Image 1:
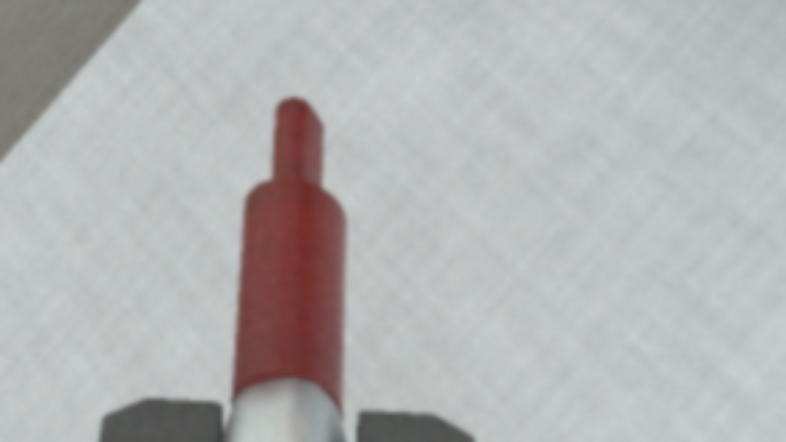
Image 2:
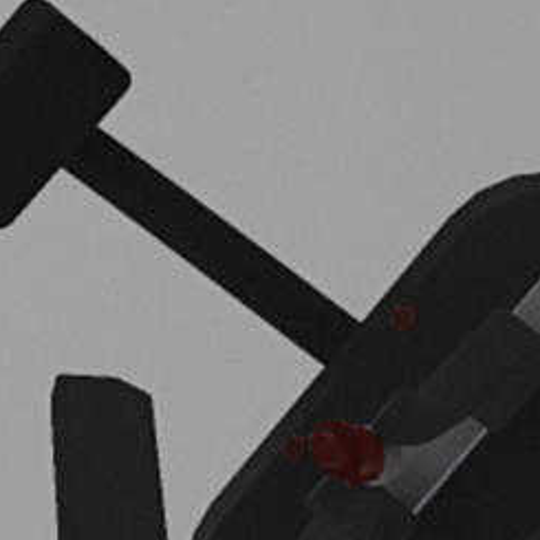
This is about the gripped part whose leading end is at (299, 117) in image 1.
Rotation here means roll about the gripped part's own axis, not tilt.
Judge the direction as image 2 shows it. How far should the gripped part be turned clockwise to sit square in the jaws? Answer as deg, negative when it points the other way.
-26
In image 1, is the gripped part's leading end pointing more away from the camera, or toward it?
Away
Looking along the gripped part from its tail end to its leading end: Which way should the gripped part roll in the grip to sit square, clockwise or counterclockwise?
Clockwise
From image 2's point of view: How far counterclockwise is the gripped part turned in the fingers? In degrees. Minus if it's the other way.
-26
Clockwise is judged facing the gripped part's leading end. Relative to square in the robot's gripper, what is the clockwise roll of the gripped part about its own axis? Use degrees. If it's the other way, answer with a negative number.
26
